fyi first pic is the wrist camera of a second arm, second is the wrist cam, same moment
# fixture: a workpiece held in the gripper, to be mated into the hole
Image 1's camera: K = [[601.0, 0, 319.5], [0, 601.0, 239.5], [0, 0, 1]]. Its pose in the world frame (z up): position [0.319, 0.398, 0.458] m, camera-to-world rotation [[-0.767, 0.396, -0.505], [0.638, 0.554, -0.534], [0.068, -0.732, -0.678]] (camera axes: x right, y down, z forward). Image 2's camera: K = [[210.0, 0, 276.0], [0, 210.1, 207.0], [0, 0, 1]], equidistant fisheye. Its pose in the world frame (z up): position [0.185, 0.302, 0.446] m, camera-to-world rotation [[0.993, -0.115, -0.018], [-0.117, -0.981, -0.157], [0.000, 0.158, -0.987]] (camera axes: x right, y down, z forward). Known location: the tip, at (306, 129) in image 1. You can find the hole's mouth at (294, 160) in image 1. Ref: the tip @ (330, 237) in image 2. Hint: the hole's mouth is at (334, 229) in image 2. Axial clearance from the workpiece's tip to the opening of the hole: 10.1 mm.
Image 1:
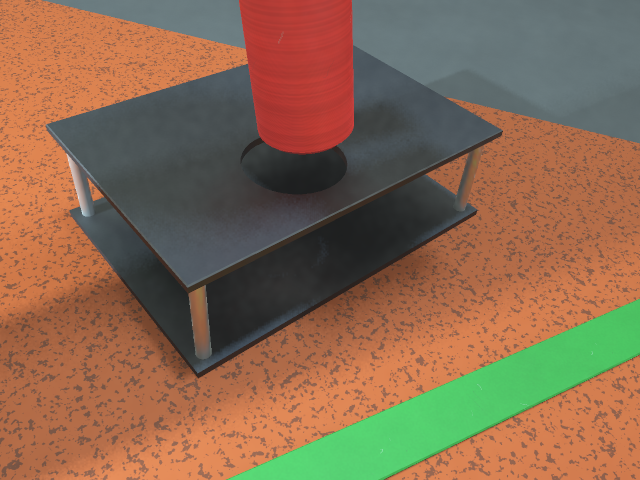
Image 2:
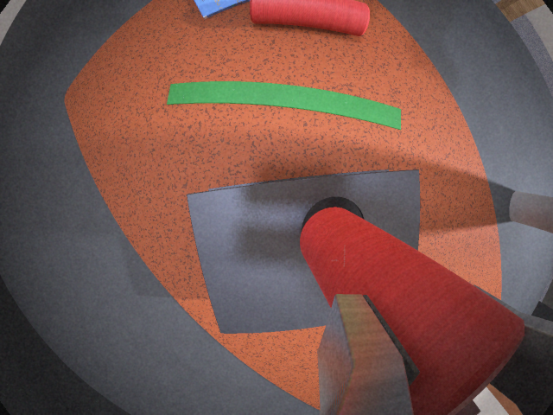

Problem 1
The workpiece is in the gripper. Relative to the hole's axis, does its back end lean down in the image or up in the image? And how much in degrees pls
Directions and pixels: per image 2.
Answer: 3.3° down

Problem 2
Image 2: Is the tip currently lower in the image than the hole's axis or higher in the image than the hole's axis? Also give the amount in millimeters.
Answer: 1.3 mm lower

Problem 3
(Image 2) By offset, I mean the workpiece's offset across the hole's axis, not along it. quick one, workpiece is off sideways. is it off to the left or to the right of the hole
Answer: to the left

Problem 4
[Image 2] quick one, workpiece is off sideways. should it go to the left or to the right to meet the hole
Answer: to the right

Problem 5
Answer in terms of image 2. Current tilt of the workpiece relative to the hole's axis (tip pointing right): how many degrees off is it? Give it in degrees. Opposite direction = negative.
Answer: -6.2

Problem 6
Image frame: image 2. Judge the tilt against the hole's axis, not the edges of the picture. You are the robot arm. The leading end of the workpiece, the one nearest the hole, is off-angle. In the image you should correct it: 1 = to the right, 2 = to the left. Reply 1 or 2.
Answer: 1
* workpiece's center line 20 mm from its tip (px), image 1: (301, 74)
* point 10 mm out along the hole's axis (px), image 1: (295, 135)
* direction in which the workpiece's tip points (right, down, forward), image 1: [0.05, 0.73, 0.69]
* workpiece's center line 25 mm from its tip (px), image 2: (351, 259)
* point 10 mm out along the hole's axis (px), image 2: (339, 235)
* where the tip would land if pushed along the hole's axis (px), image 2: (325, 232)
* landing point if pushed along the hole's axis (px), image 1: (304, 155)

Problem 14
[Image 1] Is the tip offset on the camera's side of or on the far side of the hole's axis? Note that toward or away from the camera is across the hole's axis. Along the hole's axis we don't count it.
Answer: far side

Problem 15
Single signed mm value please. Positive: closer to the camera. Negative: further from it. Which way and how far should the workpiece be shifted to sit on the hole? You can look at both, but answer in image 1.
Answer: 3.8

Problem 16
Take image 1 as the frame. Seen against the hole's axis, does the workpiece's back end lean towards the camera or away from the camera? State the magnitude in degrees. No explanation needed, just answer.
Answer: 0.6° towards
